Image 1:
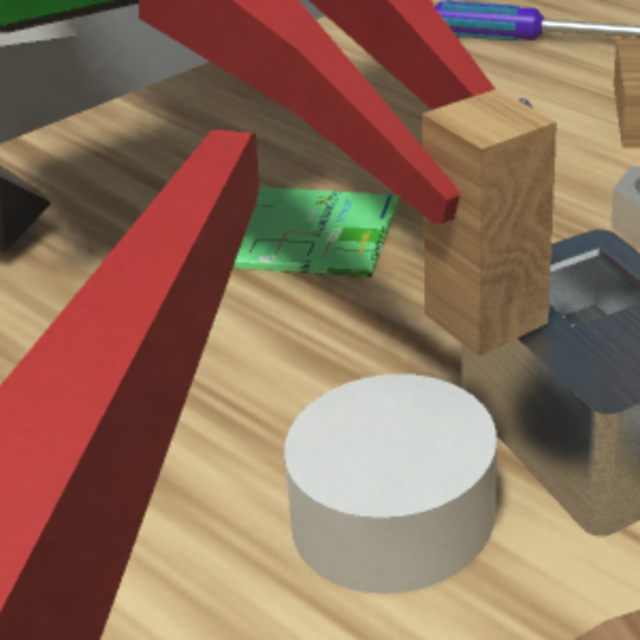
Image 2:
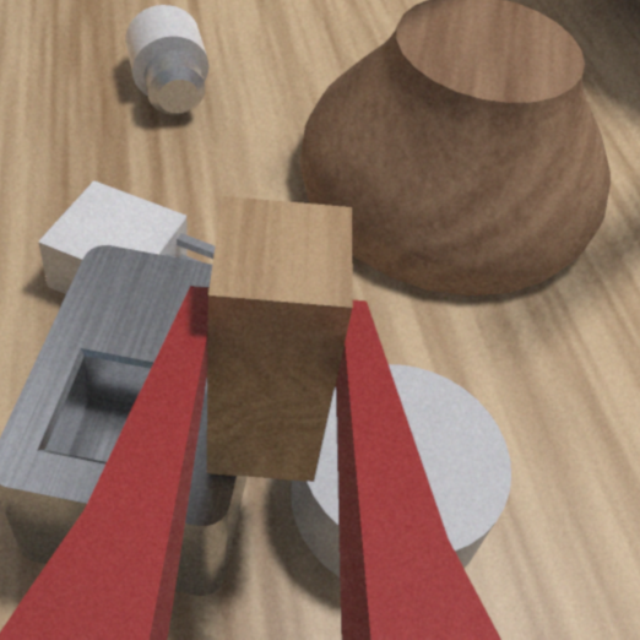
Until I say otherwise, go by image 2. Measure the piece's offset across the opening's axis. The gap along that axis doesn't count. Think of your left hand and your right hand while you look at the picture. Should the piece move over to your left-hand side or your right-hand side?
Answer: It should move over to the left-hand side.
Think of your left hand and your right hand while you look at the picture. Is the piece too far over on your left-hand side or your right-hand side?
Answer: It's too far over on the right-hand side.
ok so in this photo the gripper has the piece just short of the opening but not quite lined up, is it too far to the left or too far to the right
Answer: too far to the right
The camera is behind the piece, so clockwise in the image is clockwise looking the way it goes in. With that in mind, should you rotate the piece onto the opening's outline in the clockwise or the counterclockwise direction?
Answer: Rotate it in the clockwise direction.
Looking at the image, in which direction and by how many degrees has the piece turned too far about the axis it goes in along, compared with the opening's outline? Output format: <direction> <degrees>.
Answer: counterclockwise 7.1
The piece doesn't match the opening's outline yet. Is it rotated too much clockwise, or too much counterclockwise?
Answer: It's rotated too much counterclockwise.
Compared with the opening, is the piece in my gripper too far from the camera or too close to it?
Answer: It's too close to the camera.
